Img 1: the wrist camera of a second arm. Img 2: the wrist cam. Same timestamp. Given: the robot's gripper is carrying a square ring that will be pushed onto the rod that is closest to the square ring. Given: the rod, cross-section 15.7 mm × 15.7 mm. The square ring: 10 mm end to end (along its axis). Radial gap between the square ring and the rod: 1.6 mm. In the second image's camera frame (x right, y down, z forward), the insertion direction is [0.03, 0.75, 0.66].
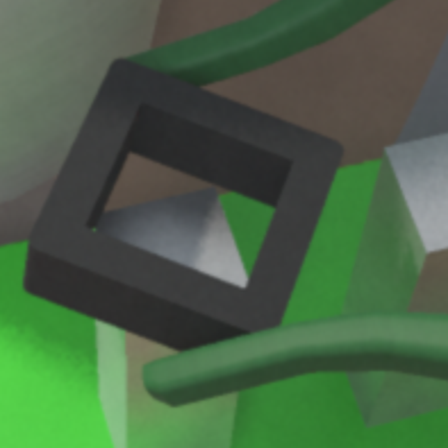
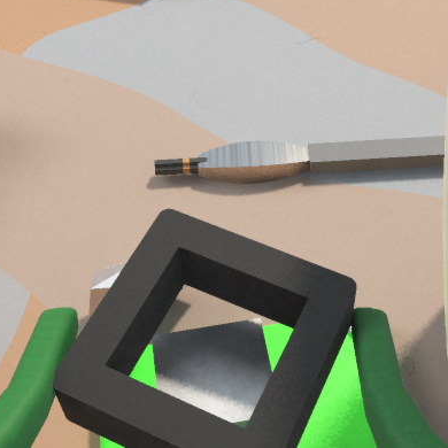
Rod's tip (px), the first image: (171, 254)
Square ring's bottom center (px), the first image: (177, 239)
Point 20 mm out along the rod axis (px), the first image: (175, 157)
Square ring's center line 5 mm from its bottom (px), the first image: (184, 216)
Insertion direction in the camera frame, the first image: [-0.03, 0.38, 0.93]
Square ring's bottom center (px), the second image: (213, 365)
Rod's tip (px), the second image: (213, 373)
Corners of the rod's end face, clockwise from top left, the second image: (151, 335), (260, 317), (281, 414), (161, 435)
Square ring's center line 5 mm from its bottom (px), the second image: (211, 348)
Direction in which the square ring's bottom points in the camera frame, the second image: [0.01, 0.65, 0.76]
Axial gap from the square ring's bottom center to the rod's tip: 3 mm
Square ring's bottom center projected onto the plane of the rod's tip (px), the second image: (214, 377)
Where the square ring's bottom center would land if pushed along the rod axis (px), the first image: (177, 252)
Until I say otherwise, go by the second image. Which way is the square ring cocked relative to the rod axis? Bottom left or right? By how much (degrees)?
0.0°
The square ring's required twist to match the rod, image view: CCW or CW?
CCW
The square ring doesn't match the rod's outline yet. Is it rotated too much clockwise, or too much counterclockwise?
It's rotated too much clockwise.
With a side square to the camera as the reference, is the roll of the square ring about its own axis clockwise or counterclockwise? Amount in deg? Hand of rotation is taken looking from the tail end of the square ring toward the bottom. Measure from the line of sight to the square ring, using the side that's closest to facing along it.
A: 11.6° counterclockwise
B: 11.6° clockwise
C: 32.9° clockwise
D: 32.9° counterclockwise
C
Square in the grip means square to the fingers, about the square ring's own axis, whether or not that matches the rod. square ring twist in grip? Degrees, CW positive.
+24.8°
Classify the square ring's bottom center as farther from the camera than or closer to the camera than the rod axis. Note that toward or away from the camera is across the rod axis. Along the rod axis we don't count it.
Closer
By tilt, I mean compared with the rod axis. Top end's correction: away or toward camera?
away
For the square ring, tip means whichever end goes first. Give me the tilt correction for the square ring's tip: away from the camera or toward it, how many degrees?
Toward the camera, 8.2°
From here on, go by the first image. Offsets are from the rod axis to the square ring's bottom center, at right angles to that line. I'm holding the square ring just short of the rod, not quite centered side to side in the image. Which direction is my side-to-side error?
Rightward.
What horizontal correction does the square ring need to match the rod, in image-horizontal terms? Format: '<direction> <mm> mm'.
left 1 mm
